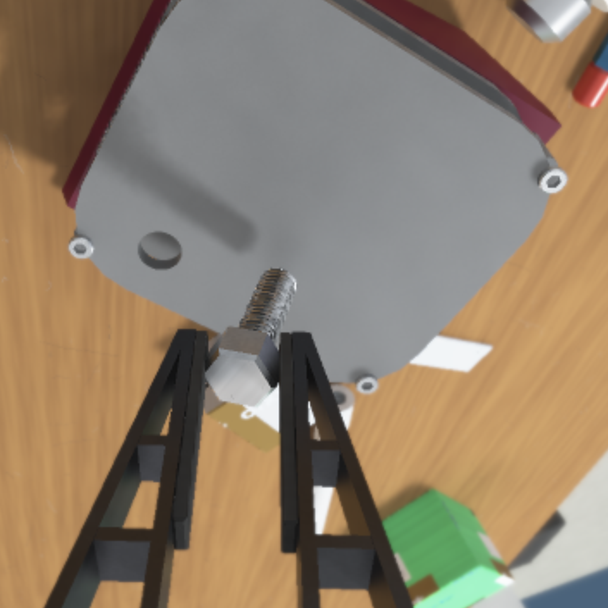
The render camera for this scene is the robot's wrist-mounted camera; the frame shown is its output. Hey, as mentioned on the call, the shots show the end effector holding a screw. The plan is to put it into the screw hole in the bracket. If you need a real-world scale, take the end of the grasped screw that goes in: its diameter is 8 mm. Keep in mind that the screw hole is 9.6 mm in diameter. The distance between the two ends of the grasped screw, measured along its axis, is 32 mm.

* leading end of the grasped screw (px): (278, 282)
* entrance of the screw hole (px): (159, 251)
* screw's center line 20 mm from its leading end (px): (254, 340)
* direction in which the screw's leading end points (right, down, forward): [0.28, -0.59, 0.76]
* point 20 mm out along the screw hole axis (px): (147, 305)
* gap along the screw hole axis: 6.3 mm
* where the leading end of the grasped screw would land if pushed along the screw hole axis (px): (278, 266)
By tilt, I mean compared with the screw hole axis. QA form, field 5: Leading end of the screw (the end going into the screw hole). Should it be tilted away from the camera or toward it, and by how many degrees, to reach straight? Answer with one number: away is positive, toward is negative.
3°
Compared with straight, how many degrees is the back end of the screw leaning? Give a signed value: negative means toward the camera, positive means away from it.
+3°
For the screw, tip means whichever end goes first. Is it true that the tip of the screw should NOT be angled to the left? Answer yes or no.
no
